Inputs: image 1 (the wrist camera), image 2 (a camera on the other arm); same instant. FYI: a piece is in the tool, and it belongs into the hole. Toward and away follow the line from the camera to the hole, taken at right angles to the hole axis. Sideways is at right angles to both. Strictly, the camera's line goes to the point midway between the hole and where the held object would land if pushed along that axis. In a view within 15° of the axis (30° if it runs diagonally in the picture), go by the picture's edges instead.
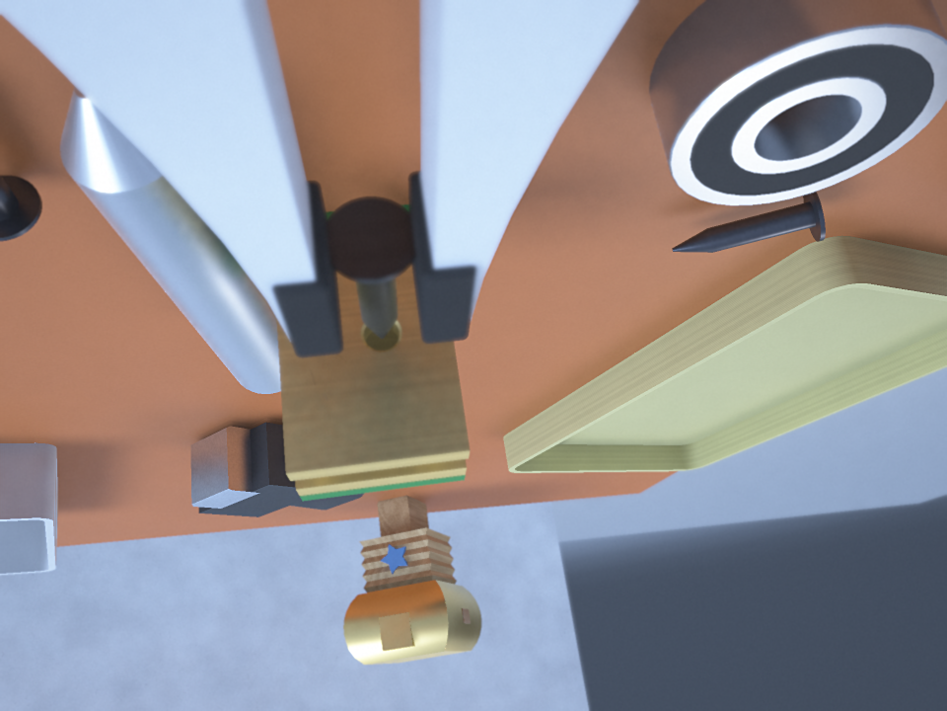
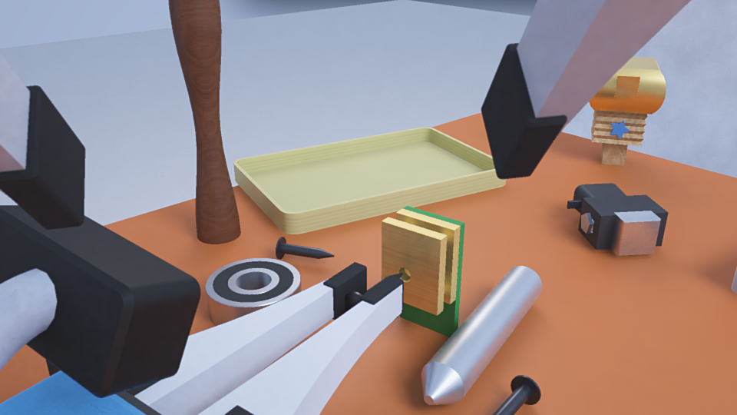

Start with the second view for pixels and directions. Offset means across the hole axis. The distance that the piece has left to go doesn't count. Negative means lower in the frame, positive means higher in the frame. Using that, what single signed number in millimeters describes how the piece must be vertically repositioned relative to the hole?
-1 mm
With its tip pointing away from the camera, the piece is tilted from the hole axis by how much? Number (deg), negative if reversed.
0
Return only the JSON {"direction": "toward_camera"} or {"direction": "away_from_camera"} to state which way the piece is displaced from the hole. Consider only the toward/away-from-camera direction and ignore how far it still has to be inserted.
{"direction": "toward_camera"}
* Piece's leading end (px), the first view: (382, 336)
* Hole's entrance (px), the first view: (381, 333)
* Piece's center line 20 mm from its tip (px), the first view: (376, 282)
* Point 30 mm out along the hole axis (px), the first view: (371, 246)
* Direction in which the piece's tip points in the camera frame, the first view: [-0.06, 0.38, 0.92]
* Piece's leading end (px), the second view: (401, 273)
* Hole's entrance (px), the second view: (404, 274)
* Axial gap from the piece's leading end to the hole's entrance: 2 mm
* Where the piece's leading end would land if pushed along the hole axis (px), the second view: (404, 272)
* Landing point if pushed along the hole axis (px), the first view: (382, 340)
